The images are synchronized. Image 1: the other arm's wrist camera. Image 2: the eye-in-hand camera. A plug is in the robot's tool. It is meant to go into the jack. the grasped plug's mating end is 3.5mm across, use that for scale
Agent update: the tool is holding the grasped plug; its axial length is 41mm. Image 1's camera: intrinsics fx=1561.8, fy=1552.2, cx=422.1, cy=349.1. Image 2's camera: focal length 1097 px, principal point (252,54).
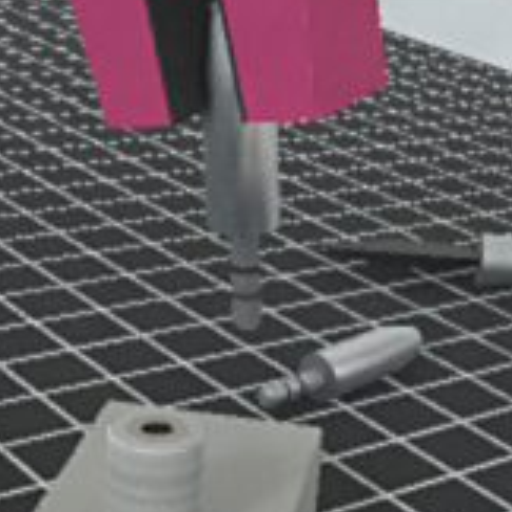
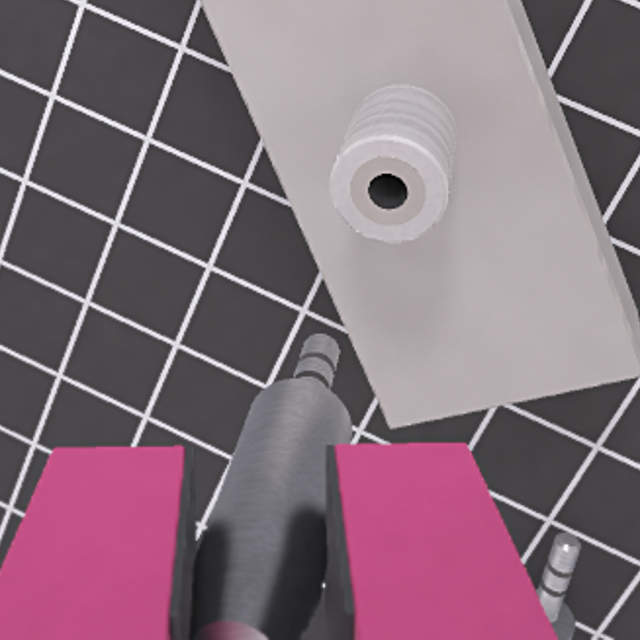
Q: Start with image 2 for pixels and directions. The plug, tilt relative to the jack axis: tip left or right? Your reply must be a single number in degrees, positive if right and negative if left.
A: -1

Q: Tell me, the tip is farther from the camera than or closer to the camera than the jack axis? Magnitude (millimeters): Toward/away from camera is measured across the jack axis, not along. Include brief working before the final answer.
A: Image 2: tip at (321,347), jack at (387,191)
Image 1: tip at (247,325), jack at (157,428)
Let g be the gap along the axis, d the offset away from image 2's camera, and s the offset to the right in image 2
s ≈ -2.0 mm
In image 2 it looks 16.2 mm out along the axis: 0.45 g + 0.89 d + 0.02 s = 16.2
In image 1 it looks 13.4 mm out along the axis: 0.9 g + 0.29 d + 0.33 s = 13.4
Solving: g = 11.6 mm, d = 12.4 mm
=> Farther, 12.4 mm

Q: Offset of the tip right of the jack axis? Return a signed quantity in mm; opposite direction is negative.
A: -2.0

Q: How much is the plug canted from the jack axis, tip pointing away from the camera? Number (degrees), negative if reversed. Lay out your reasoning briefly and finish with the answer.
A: Tip at (321,347)
30 mm back along its center line: (265,549)
If it were straight, that would be at (249,586)
The difference has a component of 37.5 px closer to the camera
At about 10.74 px/mm, that's 37.5 / 10.74 = 3.5 mm
Its rear end leans asin(3.5 / 30) = 7° that way, so its tip points farther from the camera
=> +7

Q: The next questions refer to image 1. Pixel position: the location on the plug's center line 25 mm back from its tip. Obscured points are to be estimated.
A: (240,136)

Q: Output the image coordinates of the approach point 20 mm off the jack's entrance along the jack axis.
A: (163,277)

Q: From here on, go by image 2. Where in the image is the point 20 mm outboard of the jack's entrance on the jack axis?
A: (360,294)

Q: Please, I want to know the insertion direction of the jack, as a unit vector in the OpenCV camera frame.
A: [0.23, -0.32, 0.92]

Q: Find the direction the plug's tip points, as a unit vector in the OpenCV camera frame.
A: [0.19, -0.22, 0.96]

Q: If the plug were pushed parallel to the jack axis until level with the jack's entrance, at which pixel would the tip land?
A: (340,286)

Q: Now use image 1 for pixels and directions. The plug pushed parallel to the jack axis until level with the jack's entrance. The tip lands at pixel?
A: (242,408)

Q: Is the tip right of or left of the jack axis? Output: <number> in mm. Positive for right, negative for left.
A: +10.3

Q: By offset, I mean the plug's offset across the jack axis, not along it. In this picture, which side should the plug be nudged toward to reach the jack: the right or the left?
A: It should be nudged toward the left.

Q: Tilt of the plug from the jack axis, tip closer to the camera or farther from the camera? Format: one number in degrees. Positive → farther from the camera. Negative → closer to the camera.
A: +4

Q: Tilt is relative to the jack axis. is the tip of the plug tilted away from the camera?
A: yes

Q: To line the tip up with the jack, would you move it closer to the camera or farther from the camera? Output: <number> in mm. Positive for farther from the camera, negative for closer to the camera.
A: -7.0

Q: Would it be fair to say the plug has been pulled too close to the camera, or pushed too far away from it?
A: pushed
